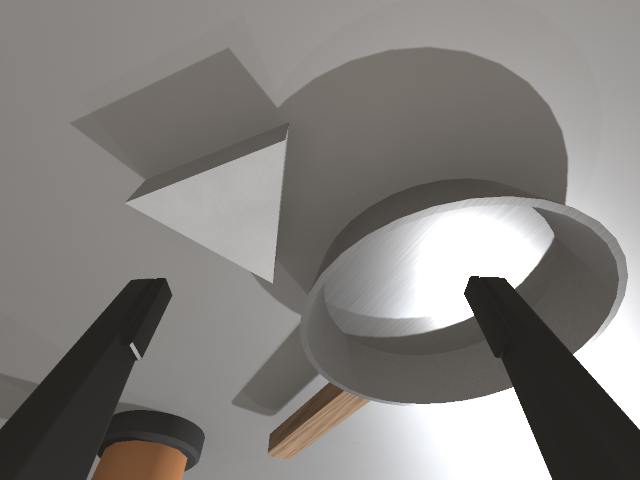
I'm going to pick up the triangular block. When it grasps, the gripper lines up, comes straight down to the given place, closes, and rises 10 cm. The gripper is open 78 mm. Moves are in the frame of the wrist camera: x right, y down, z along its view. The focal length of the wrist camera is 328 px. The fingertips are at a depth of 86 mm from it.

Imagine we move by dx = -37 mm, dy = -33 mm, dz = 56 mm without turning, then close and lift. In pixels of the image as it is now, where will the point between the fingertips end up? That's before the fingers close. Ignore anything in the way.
[233, 191]

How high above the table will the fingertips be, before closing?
11 mm

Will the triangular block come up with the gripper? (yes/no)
no
